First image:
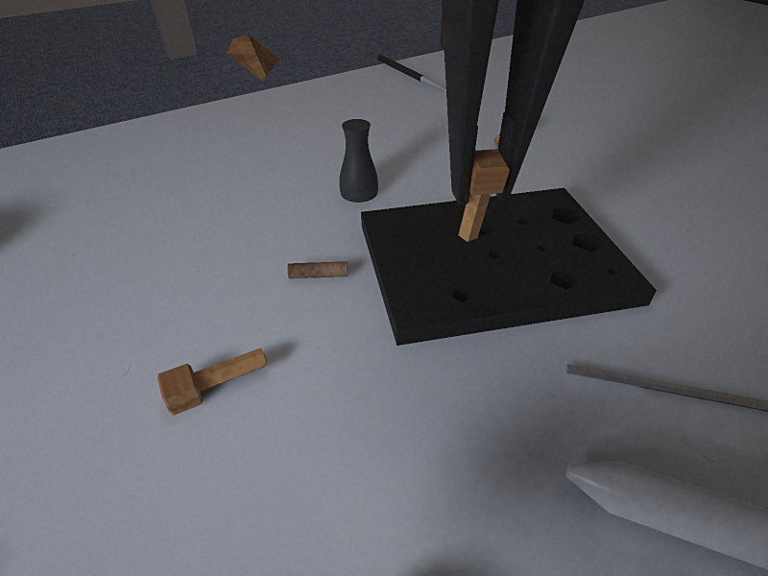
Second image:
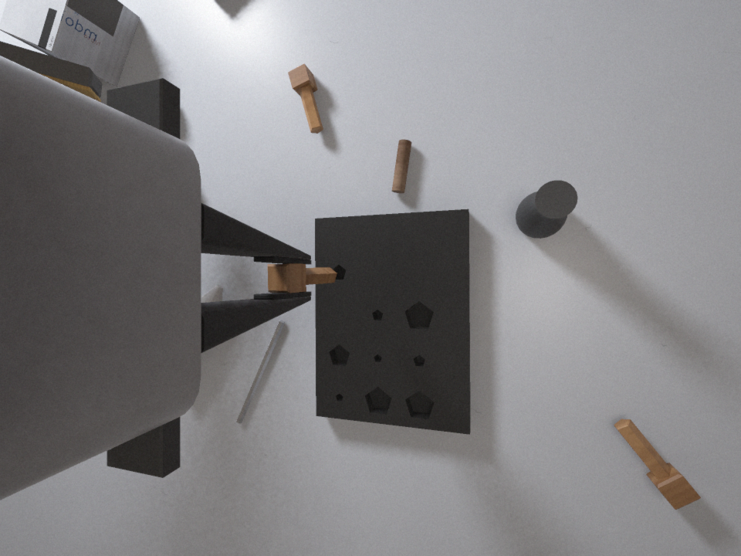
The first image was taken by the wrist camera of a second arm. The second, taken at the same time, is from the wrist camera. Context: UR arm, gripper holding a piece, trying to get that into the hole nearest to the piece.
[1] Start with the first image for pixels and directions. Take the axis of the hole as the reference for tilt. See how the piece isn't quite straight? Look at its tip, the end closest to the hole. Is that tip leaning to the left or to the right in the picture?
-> Left

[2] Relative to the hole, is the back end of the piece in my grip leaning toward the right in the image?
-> Yes

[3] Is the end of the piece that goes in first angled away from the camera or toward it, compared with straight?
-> away

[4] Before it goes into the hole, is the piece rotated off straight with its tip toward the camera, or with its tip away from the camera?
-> It's rotated with its tip away from the camera.

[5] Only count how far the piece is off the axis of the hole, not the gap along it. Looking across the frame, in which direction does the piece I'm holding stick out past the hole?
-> To the left.

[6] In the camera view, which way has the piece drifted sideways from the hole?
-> To the left

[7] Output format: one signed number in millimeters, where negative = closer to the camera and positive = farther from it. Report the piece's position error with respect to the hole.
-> 7

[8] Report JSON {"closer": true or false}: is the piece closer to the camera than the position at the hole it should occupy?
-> {"closer": false}

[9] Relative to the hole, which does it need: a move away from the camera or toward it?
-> toward
